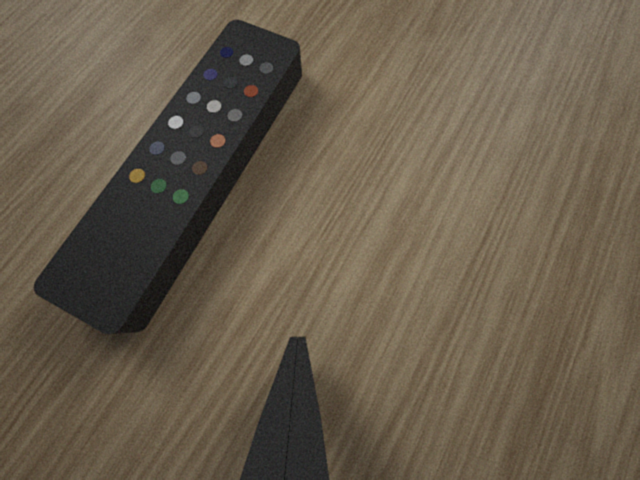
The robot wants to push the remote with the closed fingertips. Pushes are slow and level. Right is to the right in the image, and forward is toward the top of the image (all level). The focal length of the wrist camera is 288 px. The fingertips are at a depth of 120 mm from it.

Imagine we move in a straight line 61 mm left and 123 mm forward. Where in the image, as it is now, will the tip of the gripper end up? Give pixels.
(188, 105)

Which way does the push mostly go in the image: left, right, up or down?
up

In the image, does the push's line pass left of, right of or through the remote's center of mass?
Right of it

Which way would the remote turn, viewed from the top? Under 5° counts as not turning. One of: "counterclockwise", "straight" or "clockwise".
counterclockwise

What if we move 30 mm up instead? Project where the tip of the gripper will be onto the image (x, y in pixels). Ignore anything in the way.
(291, 360)

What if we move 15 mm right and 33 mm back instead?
(335, 441)

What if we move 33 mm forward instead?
(300, 273)
